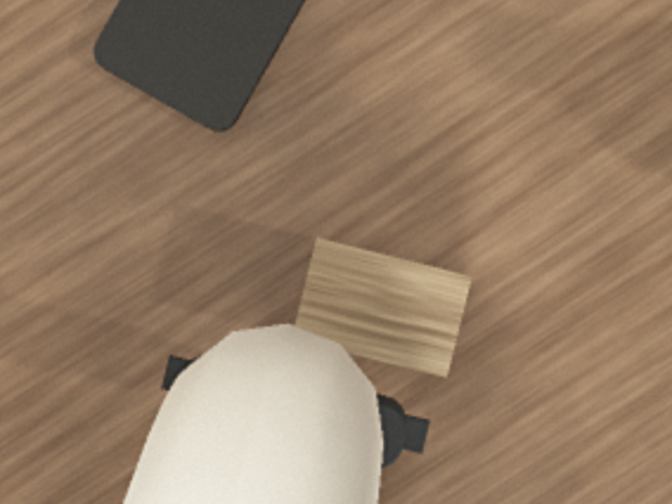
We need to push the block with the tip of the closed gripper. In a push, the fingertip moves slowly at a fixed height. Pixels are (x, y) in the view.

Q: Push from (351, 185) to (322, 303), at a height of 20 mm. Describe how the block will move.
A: It slides, and turns counterclockwise by about 35° (seen from above).
